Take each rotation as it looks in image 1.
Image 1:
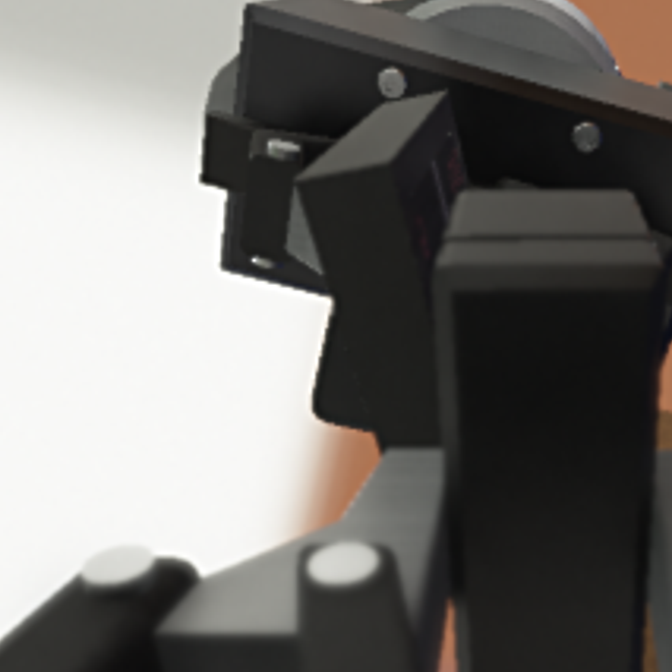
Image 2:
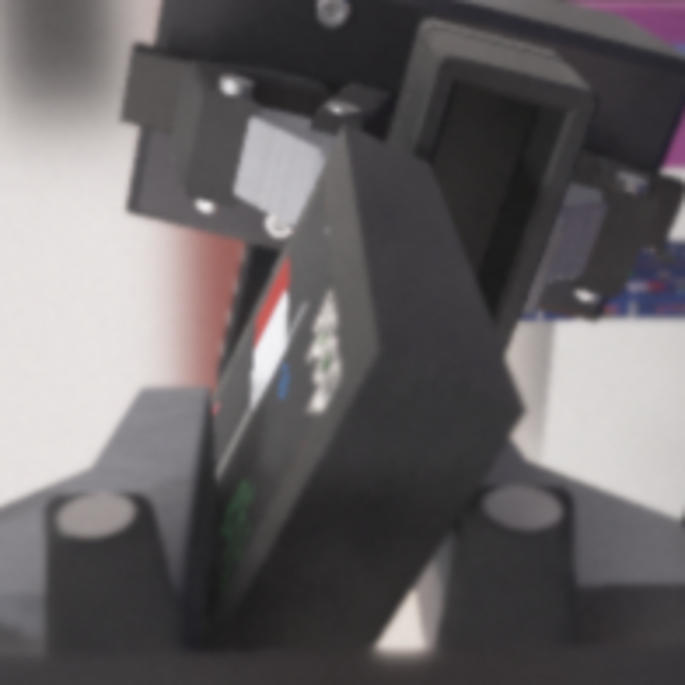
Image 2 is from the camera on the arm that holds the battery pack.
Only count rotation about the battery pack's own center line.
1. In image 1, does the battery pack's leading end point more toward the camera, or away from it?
toward

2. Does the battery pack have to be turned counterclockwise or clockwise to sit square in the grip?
clockwise

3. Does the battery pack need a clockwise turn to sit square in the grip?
yes
